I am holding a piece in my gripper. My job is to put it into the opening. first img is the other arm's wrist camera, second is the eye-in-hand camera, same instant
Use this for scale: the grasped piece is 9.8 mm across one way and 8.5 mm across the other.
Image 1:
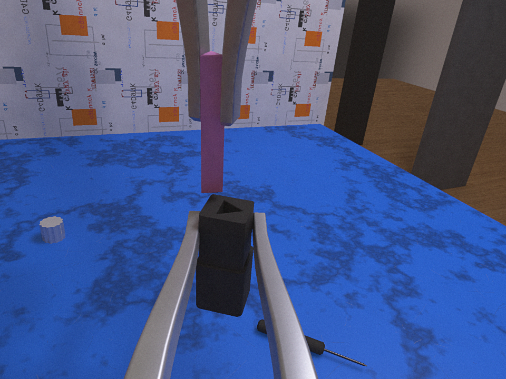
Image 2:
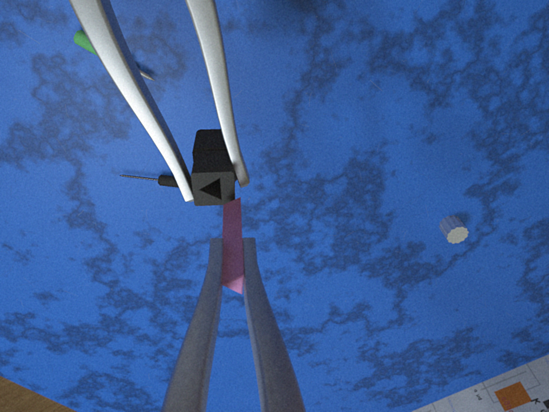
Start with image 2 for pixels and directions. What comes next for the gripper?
Turn the piece 5° anticlockwise, as seen from its tail end. Shift the piece 10.7 mm to the left and 6.8 mm toward the viewer. Then slide it straight in.
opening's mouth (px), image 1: [227, 208]
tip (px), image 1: [211, 190]
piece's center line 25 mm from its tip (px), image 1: [211, 140]
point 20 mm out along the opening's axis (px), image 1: [229, 168]
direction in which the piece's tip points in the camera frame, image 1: [-0.06, 0.86, 0.51]
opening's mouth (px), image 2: [213, 189]
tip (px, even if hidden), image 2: [234, 204]
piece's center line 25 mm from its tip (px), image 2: [234, 232]
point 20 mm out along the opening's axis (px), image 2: [212, 210]
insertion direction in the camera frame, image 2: [-0.09, -0.52, 0.85]
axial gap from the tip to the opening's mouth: 3.1 mm
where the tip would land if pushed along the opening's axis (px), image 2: [234, 201]
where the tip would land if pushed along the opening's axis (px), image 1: [211, 195]
